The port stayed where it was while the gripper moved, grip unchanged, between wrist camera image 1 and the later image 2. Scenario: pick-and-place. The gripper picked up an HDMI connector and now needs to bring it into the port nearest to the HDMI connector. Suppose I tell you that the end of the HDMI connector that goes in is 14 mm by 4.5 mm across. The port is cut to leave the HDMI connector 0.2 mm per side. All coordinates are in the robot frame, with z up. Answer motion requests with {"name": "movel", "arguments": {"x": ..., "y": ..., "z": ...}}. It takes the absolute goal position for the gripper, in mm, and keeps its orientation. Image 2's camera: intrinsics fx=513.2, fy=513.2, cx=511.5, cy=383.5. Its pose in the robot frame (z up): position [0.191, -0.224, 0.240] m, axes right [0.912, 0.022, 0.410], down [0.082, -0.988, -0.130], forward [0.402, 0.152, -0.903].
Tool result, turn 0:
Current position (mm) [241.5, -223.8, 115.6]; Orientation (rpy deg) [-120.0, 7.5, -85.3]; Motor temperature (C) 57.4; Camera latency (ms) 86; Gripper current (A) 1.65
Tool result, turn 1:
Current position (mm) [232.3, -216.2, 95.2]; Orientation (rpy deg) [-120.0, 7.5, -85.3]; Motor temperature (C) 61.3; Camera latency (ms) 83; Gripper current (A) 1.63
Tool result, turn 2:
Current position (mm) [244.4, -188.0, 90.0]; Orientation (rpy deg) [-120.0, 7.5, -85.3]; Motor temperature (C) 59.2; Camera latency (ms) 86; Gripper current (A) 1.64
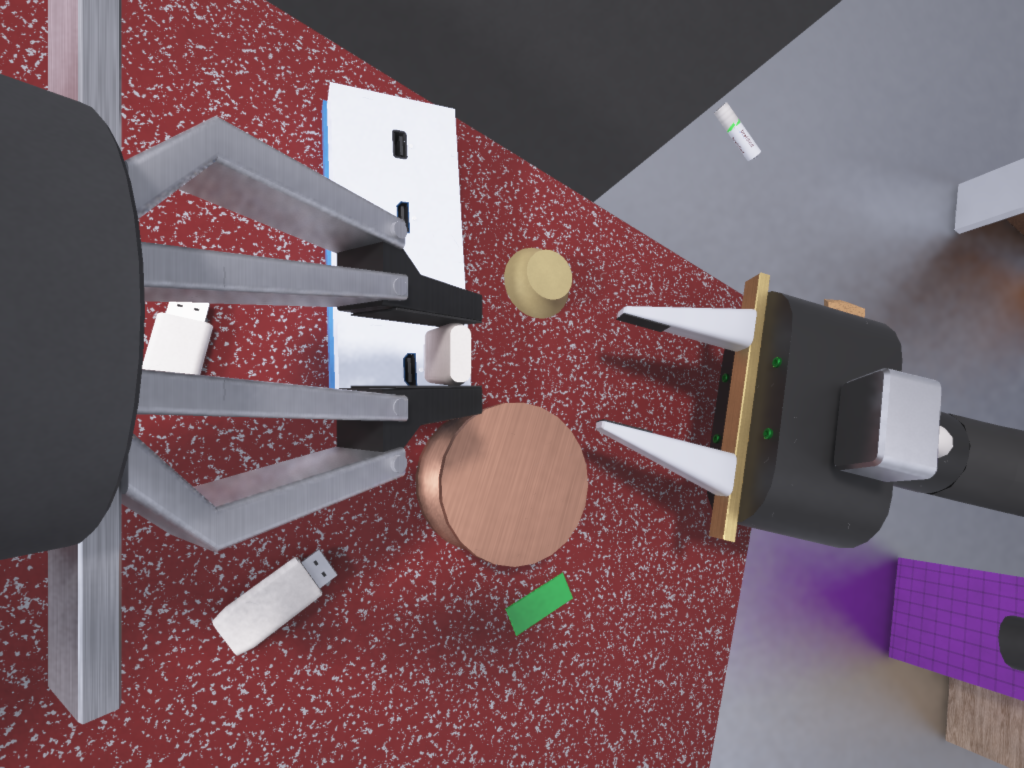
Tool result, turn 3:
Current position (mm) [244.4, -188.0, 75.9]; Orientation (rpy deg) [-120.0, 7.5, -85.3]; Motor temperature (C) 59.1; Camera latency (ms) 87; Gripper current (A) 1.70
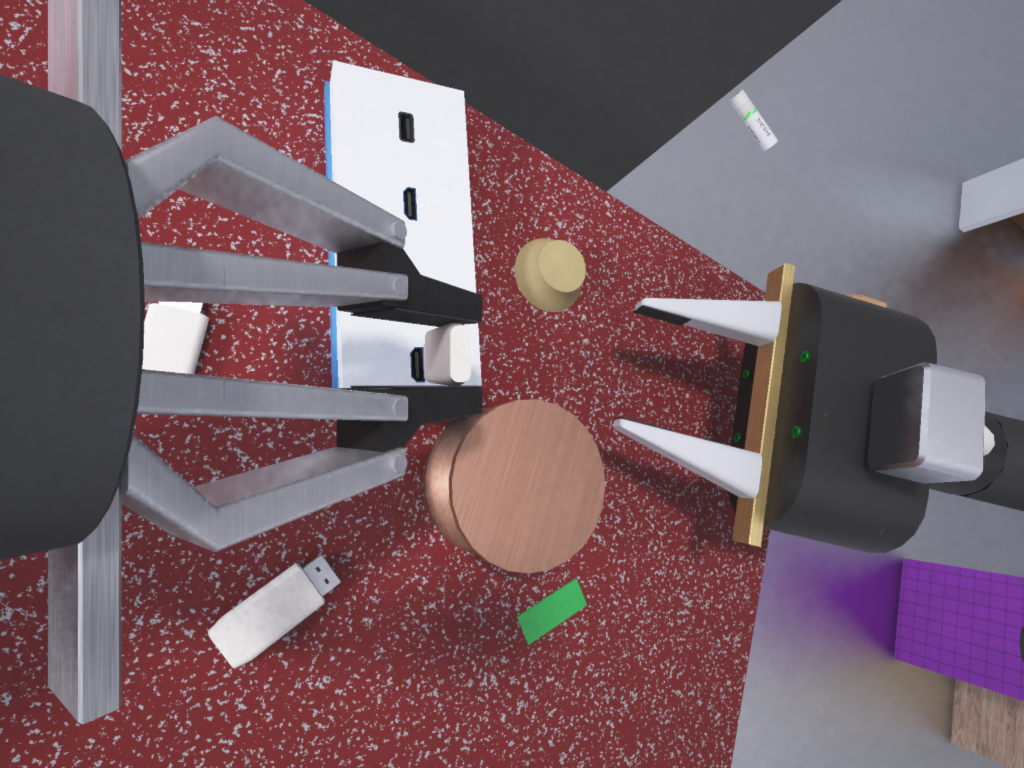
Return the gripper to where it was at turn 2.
{"name": "movel", "arguments": {"x": 244.4, "y": -188.0, "z": 90.0}}
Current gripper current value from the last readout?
1.70 A
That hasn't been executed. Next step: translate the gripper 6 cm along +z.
{"name": "movel", "arguments": {"x": 244.4, "y": -188.0, "z": 135.9}}
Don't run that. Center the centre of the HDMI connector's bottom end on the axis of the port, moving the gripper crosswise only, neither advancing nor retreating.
{"name": "movel", "arguments": {"x": 244.4, "y": -187.9, "z": 75.9}}
